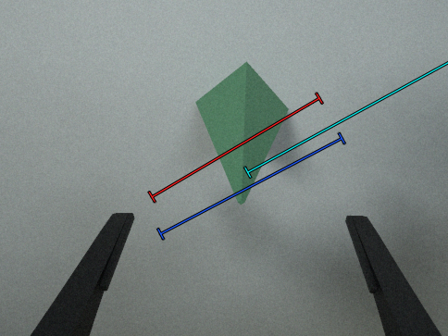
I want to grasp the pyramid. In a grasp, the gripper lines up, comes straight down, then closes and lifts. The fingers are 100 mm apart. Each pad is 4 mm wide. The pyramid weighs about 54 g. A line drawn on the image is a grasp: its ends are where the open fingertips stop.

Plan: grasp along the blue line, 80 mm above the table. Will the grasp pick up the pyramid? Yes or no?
Yes
